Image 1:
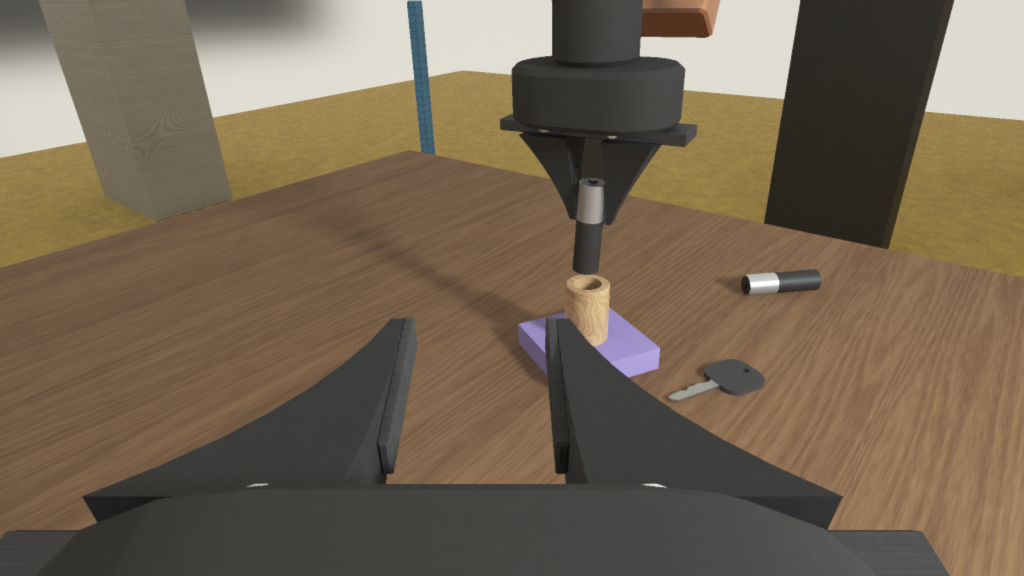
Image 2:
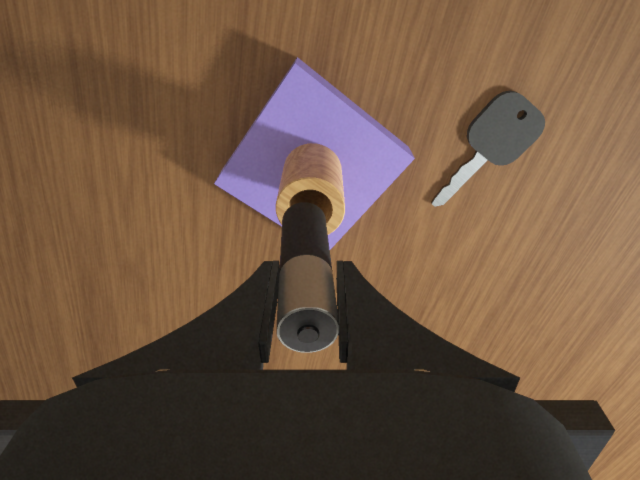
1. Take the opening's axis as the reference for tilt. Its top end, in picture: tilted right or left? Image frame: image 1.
right

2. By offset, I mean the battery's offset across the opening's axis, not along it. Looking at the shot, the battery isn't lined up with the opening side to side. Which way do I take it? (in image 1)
Right

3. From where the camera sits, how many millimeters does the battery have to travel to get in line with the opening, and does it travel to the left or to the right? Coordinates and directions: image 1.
1.6 mm, to the right

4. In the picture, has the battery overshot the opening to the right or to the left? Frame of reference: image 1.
It has overshot to the left.

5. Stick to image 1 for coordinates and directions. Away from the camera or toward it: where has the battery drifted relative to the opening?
Away from it

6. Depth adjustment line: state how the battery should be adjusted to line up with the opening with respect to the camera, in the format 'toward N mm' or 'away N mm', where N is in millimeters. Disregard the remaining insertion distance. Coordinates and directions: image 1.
toward 0.9 mm

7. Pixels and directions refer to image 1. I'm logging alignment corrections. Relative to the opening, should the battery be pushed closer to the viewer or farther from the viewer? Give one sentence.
It should be pushed closer to the viewer.
